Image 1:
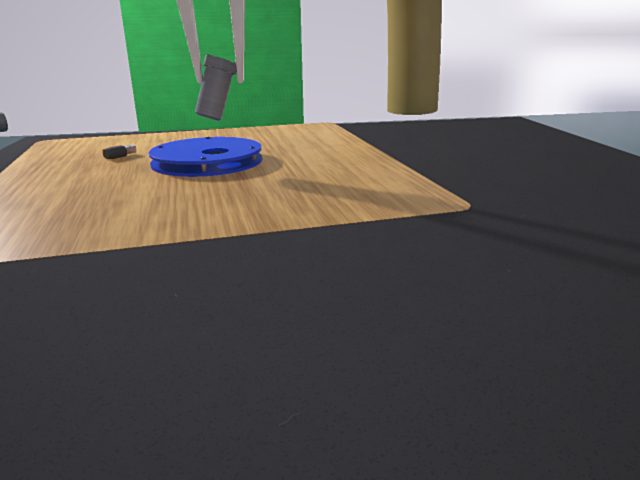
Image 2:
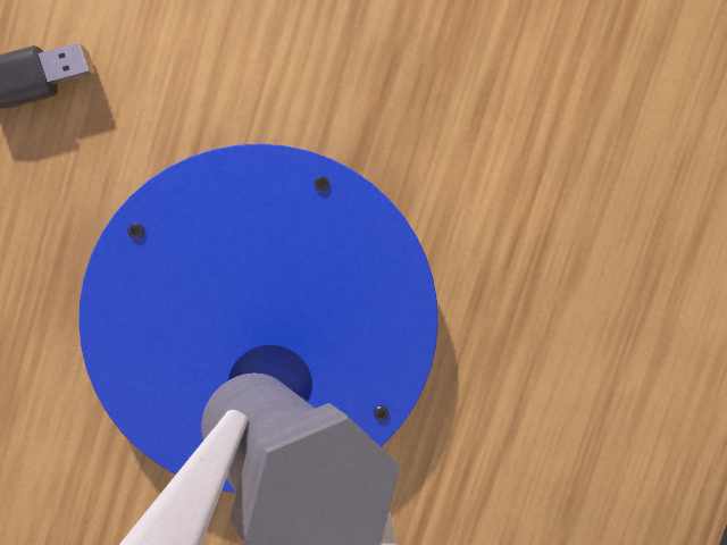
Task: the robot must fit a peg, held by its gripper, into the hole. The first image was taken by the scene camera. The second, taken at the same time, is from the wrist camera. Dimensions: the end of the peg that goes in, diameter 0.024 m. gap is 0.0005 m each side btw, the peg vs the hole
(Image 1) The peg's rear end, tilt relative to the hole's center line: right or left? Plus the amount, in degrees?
19° right

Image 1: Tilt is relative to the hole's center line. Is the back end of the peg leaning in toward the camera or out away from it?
away

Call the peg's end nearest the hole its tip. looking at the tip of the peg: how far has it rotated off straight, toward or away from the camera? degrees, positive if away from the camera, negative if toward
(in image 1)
-8°

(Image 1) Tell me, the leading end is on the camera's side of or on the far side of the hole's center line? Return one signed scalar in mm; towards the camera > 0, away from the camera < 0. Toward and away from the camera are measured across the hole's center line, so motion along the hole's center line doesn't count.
1

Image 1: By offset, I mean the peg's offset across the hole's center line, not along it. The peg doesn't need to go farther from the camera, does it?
Yes, it does.

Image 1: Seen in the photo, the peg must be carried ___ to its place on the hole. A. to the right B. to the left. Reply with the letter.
A

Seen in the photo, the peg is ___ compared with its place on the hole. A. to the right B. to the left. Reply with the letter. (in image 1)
B
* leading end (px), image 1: x=207, y=117
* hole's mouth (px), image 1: x=215, y=151
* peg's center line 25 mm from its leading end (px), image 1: x=214, y=89
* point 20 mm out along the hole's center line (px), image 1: x=213, y=129
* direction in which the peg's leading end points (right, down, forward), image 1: [-0.28, 0.94, 0.18]
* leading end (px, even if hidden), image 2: x=248, y=418
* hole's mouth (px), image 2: x=270, y=386
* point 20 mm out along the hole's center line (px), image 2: x=266, y=407
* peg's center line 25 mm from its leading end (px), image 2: x=279, y=452
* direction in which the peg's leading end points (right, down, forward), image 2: [-0.43, -0.09, 0.90]
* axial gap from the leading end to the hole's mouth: 31 mm
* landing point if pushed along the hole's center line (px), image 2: x=257, y=384
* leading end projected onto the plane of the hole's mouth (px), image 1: x=211, y=151
